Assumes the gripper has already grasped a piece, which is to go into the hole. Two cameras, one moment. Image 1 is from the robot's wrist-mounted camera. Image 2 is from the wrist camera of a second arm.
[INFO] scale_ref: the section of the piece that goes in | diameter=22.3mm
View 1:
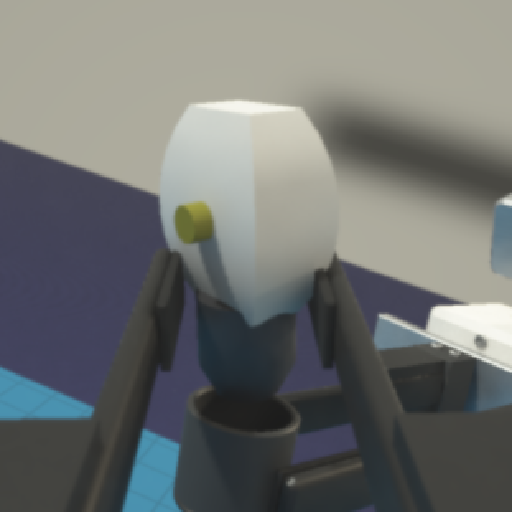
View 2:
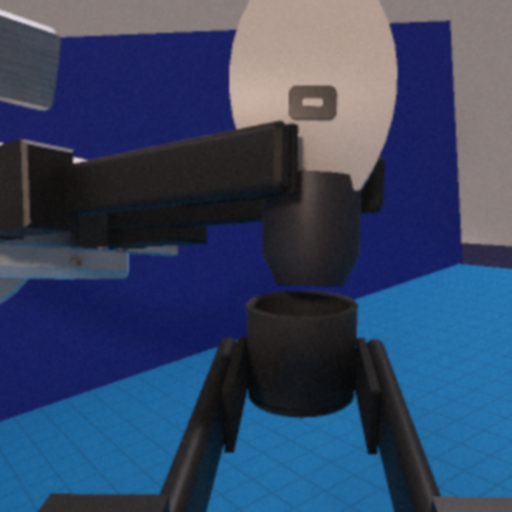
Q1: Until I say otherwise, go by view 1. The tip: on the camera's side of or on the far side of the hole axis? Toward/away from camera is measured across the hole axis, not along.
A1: far side

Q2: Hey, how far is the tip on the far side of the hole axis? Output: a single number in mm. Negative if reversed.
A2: 2

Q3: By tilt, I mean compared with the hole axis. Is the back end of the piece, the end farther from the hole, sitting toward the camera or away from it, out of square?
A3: Toward the camera

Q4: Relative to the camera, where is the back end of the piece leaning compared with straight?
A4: Toward the camera

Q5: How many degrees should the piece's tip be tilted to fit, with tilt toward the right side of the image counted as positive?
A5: -10°

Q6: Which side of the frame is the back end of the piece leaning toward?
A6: Left

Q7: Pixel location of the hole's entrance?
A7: [244, 407]

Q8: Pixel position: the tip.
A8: [247, 385]

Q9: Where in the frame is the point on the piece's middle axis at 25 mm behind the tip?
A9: [246, 284]

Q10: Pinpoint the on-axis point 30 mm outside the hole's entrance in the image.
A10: [266, 281]

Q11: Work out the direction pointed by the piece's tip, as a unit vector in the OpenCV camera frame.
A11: [0.01, 0.94, 0.34]

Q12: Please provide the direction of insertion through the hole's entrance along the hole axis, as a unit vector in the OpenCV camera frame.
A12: [-0.17, 0.96, 0.20]

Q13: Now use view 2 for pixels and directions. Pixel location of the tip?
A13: [310, 285]

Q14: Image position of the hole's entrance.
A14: [302, 302]

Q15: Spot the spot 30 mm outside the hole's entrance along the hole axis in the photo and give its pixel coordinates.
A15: [303, 168]

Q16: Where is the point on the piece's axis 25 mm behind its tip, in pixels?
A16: [311, 173]

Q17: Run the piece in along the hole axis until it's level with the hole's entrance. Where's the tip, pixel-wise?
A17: [310, 304]

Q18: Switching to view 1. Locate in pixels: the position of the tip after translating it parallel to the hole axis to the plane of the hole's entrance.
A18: [244, 403]

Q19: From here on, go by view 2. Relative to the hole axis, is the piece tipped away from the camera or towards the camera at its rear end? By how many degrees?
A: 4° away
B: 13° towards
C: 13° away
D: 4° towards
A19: C

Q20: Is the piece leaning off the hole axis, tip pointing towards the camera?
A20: yes
